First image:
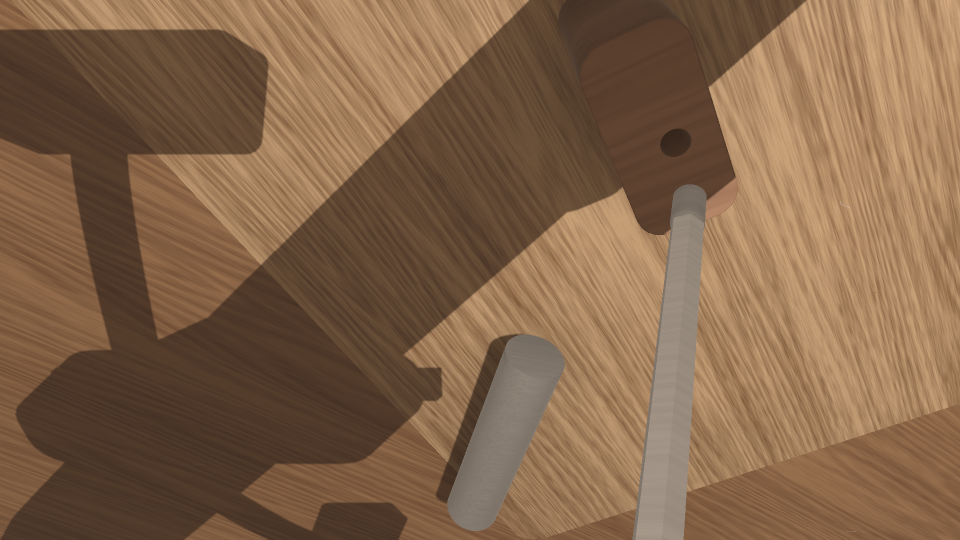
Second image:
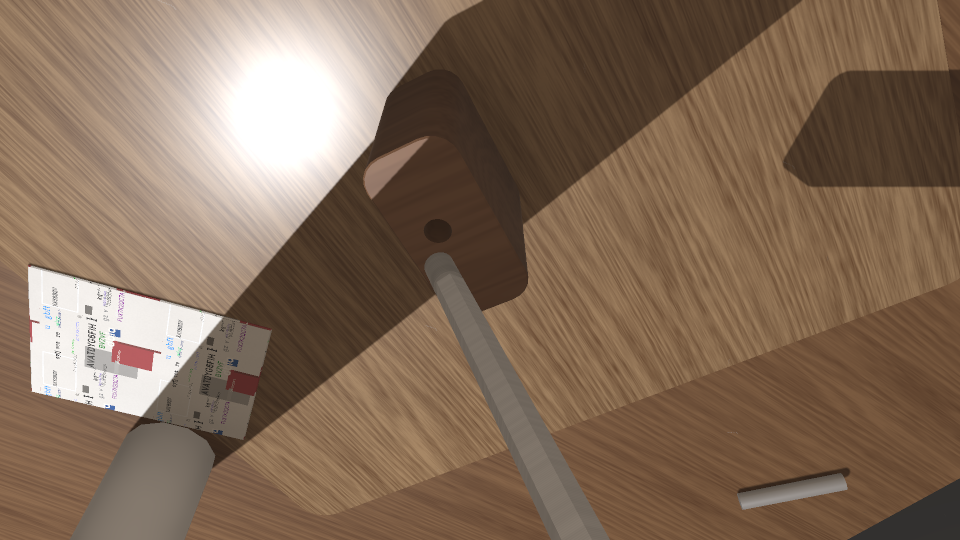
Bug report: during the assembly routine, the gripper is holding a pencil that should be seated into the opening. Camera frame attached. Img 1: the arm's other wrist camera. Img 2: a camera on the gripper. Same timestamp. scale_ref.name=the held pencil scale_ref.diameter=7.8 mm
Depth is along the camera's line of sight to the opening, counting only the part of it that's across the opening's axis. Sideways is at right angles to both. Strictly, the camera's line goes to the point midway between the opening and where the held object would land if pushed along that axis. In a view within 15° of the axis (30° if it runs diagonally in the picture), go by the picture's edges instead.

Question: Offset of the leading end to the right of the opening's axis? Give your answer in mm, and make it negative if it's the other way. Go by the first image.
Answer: -3.1

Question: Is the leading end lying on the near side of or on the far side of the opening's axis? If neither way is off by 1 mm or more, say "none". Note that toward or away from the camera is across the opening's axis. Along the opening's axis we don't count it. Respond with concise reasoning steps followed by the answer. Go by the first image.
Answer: The first image: leading end at [689, 195], opening at [675, 142]
The second image: leading end at [438, 264], opening at [437, 231]
Let g be the gap along the axis, d the offset away from the first image's camera, and s the offset to the right in the first image
s ≈ -3.1 mm
In the first image it looks 12.9 mm out along the axis: 0.49 g + 0.87 d + 0.01 s = 12.9
In the second image it looks 8.6 mm out along the axis: 0.54 g - 0.64 d + 0.55 s = 8.6
Solving: g = 22.0 mm, d = 2.5 mm
Final answer: Far side

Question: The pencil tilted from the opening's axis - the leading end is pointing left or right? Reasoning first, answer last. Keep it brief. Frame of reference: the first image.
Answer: Leading end at [689, 195]
50 mm back along its center line: [675, 344]
If it were straight, that would be at [761, 328]
The difference has a component of 82.5 px left
At about 5.5 px/mm, that's 82.5 / 5.5 = 15.0 mm
Its back end leans asin(15.0 / 50) = 17° that way, so its leading end points right
Final answer: Right
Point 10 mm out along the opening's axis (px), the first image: [685, 159]
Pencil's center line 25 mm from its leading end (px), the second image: [463, 312]
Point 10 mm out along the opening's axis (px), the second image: [436, 250]
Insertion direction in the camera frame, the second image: [0.00, -0.58, 0.81]
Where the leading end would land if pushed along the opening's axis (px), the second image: [441, 220]
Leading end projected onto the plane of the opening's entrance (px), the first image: [668, 155]
